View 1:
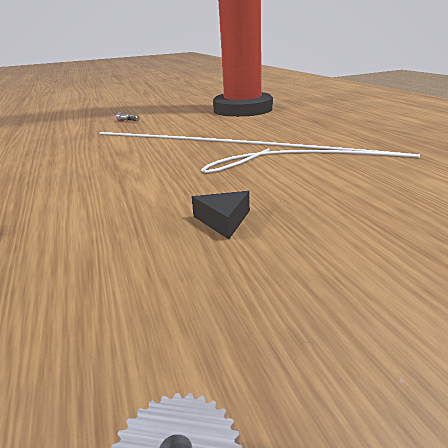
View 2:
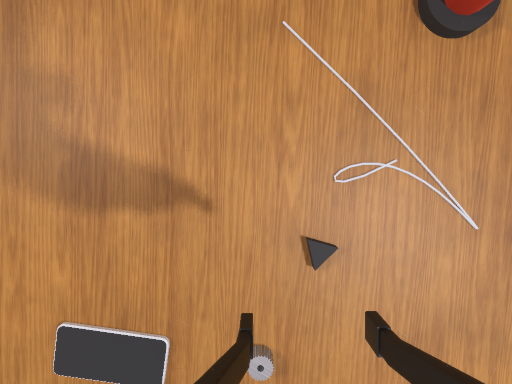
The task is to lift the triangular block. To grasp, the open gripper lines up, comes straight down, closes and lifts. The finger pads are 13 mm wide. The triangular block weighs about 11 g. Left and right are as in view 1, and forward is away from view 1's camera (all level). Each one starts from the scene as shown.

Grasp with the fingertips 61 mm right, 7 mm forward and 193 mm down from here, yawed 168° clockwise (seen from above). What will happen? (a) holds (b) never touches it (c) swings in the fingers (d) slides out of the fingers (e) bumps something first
a

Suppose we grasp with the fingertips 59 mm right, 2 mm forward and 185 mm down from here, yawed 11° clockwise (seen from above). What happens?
A finger catches its edge, and pushes it aside.

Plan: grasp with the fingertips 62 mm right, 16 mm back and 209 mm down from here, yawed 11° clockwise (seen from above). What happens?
A finger hits the table on the way in.
